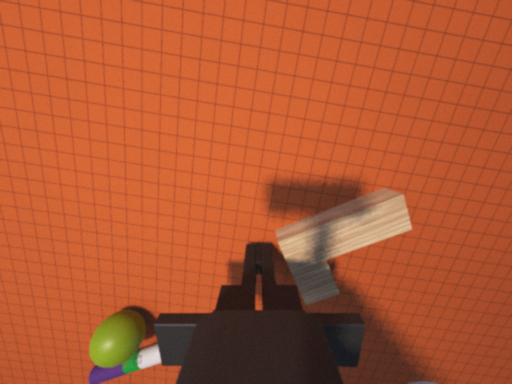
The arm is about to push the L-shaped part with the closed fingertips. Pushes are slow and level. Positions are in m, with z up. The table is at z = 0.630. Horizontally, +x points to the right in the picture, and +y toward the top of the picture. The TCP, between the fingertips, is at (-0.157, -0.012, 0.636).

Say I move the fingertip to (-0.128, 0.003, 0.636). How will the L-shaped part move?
It slides, and turns clockwise by about 15° (seen from above).
